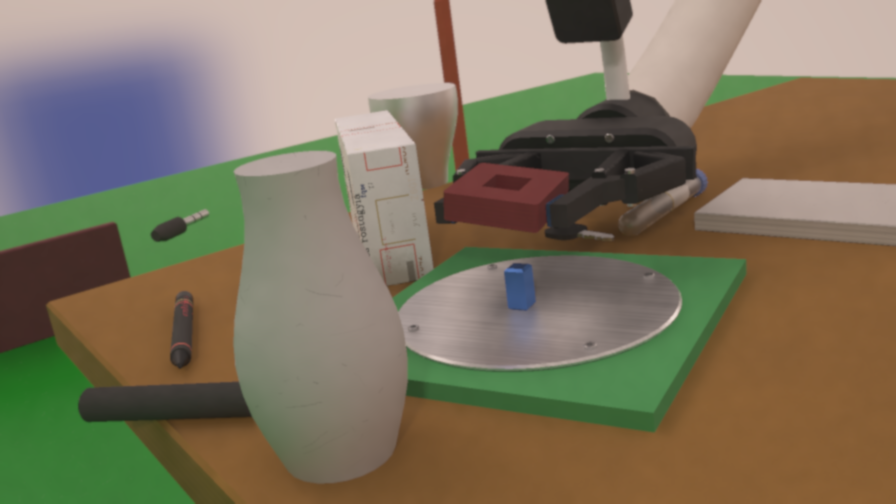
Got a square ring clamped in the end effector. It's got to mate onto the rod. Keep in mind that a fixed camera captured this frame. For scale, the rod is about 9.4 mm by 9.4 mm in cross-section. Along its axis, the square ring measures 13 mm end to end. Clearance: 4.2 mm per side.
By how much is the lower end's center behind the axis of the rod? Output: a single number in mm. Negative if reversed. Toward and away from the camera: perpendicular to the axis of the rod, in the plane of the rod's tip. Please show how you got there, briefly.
Lower end at x=507, y=209, rod at x=517, y=265
Gap along the axis ≈ 19.4 mm
Pushed straight on, it lands at x=511, y=249
Its miss has a component of 17.2 px away from the viewer
Scale that way ≈ 0.7 px/mm
Offset = 17.2 / 0.7 = 24.6 mm
Final answer: 24.6
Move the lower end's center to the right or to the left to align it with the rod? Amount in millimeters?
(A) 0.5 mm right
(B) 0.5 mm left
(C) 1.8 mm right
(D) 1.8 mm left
C
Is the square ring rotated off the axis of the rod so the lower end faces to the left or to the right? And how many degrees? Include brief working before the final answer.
Lower end at x=507, y=209
10 mm back along its center line: x=507, y=189
If it were straight, that would be at x=504, y=188
The difference has a component of 2.3 px to the right
At about 2.19 px/mm, that's 2.3 / 2.19 = 1.1 mm
Its rear end leans asin(1.1 / 10) = 6° that way, so its lower end points to the left
Final answer: 6° left
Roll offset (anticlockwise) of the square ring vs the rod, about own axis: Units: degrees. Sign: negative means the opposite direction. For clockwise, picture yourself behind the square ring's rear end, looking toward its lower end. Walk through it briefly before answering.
Across its lower end, its midline runs from x=462, y=203 to x=554, y=215
Matched to the rod, that would run from x=464, y=202 to x=552, y=217
So it's rolled about 4° anticlockwise
Final answer: 4
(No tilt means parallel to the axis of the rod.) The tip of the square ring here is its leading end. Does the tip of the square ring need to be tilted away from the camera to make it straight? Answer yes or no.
no
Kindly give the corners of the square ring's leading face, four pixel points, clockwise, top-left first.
x=442, y=220, x=481, y=188, x=569, y=199, x=537, y=233
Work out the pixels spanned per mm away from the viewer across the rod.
0.7
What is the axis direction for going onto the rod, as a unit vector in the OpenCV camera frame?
[0.13, 0.94, 0.31]
